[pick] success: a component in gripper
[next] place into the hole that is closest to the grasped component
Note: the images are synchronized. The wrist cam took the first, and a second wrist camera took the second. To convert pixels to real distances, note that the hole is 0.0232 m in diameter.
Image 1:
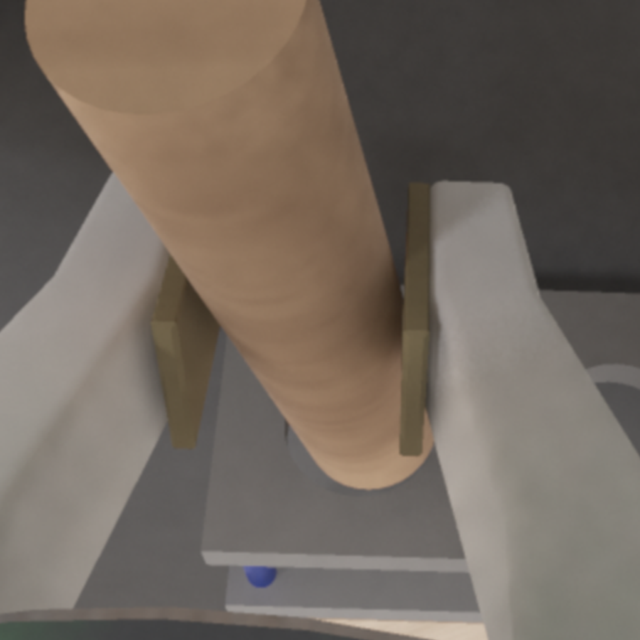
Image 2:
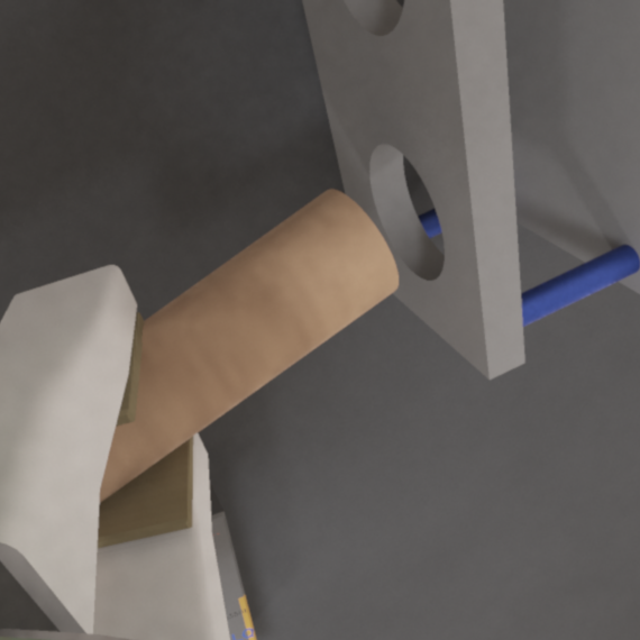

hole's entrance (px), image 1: (361, 423)
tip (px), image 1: (371, 423)
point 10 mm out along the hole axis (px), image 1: (360, 395)
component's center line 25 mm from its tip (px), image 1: (341, 362)
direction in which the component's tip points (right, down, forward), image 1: [0.10, 0.39, 0.91]
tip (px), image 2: (359, 241)
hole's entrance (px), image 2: (405, 214)
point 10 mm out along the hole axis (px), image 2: (349, 241)
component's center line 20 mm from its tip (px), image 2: (255, 316)
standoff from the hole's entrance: 10.0 mm
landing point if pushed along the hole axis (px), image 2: (417, 214)
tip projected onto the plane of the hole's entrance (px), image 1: (371, 451)

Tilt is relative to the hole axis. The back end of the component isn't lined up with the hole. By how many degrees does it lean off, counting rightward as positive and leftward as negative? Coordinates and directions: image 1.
-8°

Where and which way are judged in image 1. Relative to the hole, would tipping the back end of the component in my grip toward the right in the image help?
Yes

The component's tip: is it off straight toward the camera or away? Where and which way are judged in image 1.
Away, by 6°.

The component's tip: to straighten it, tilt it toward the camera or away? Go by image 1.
Toward, by 6°.

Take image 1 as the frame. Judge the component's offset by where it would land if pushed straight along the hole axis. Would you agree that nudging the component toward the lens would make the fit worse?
Yes

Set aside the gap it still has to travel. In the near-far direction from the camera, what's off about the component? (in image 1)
It's too near the camera.

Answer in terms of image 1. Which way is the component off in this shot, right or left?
It's off to the right.

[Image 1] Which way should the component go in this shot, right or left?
It should go left.
